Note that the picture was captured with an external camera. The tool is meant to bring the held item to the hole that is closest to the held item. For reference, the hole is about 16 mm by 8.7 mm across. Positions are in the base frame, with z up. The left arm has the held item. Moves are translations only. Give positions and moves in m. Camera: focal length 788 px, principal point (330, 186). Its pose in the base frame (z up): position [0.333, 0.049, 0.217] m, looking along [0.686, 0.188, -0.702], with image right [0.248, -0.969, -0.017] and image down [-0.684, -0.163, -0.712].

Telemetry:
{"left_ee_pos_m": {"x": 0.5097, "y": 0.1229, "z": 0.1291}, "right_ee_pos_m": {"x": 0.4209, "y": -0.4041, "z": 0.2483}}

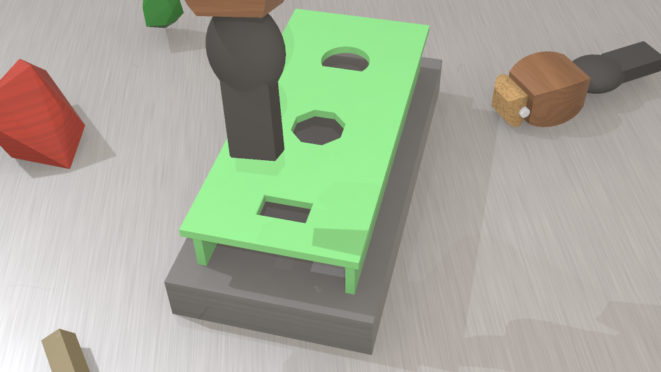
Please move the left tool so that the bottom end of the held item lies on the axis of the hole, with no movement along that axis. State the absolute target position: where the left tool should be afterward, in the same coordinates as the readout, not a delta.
{"x": 0.5154, "y": 0.1180, "z": 0.1291}
